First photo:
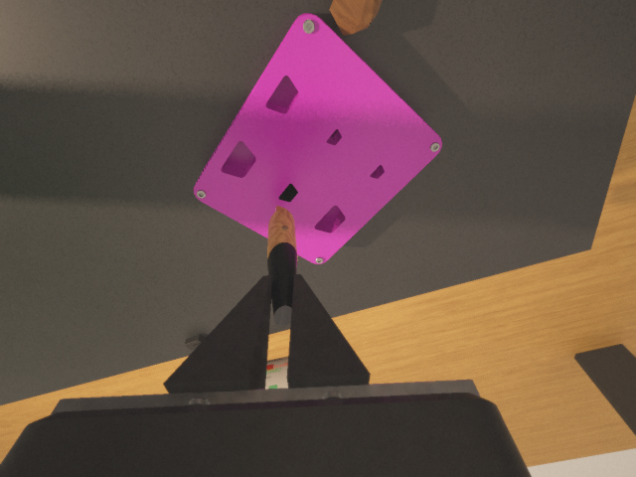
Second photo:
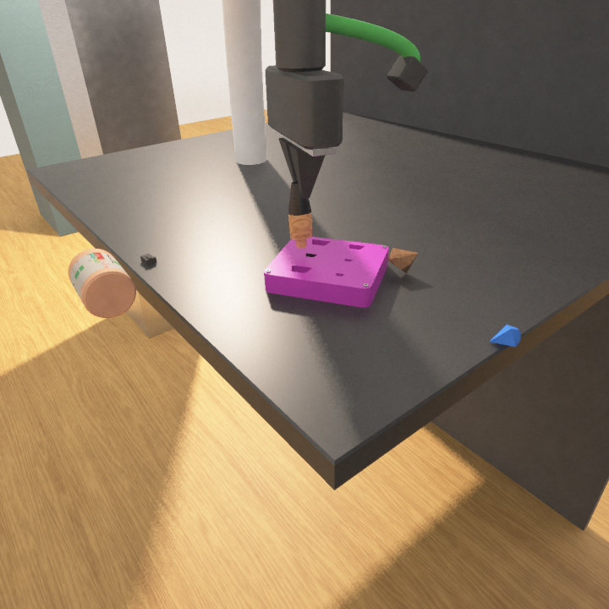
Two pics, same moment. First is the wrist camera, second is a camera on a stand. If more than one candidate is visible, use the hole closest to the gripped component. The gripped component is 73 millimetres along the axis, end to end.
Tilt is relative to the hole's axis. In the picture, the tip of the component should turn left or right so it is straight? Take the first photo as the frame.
right

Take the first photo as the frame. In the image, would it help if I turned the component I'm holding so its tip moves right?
Yes

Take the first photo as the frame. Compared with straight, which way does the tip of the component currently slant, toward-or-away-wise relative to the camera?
Toward the camera

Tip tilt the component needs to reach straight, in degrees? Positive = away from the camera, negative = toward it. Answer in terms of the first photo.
+2°

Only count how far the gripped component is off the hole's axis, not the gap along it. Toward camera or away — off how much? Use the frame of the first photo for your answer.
8 mm away from the camera.

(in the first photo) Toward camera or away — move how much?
8 mm toward the camera.

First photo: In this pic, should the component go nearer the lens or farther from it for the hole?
Nearer

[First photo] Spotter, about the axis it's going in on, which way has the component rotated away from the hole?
Counterclockwise

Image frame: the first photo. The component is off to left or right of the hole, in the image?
Left
